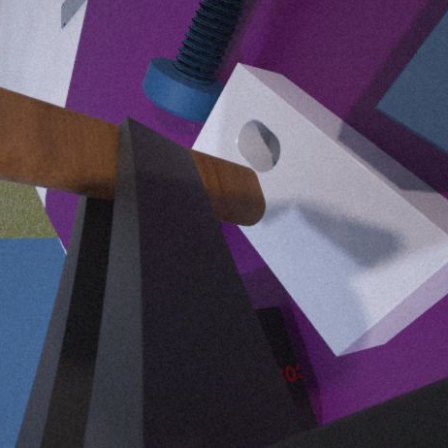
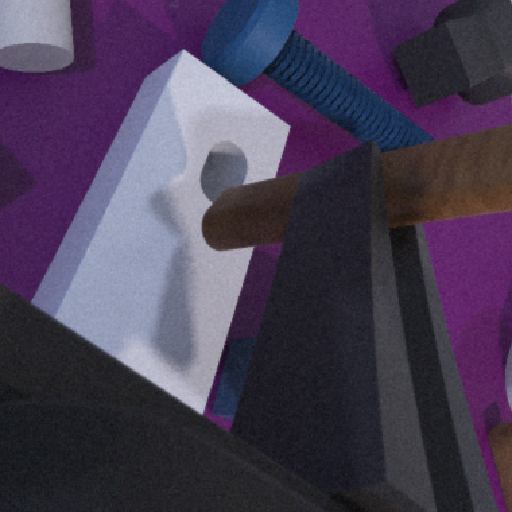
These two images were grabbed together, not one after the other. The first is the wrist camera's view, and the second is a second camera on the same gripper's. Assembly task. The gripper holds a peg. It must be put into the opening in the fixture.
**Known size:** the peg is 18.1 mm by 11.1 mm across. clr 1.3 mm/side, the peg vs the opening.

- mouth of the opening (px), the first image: (257, 145)
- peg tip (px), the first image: (245, 196)
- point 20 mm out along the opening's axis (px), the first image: (212, 139)
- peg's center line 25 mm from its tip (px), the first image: (182, 179)
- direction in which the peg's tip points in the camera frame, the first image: [0.80, 0.18, 0.58]
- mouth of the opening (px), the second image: (225, 172)
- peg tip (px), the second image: (227, 218)
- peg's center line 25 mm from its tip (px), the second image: (305, 203)
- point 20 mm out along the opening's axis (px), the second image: (267, 153)
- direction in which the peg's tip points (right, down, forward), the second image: [-0.80, 0.20, 0.57]
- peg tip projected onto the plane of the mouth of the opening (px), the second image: (187, 232)
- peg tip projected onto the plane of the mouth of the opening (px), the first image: (289, 198)

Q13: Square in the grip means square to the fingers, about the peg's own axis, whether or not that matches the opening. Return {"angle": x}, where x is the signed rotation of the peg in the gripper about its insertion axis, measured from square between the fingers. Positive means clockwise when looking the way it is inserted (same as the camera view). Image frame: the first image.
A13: {"angle": 13}

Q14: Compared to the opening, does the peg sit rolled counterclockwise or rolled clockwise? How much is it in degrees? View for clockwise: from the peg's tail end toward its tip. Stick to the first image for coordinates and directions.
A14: 22 deg clockwise

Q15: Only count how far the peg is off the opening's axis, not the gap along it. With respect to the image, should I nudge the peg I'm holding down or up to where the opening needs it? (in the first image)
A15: up

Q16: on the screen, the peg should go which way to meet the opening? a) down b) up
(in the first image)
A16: b

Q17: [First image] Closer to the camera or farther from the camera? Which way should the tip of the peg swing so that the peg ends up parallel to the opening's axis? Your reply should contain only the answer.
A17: closer

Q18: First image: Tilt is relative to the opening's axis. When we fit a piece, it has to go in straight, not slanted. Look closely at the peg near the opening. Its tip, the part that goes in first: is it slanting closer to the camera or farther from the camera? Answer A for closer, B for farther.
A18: B

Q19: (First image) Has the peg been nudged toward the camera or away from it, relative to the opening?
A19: Toward it

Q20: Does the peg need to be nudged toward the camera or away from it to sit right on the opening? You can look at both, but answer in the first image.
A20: Away from it

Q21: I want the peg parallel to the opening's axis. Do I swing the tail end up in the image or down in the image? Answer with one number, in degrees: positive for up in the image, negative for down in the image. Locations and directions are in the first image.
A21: -8

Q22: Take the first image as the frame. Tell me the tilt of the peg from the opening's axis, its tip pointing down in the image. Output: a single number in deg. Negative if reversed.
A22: 8
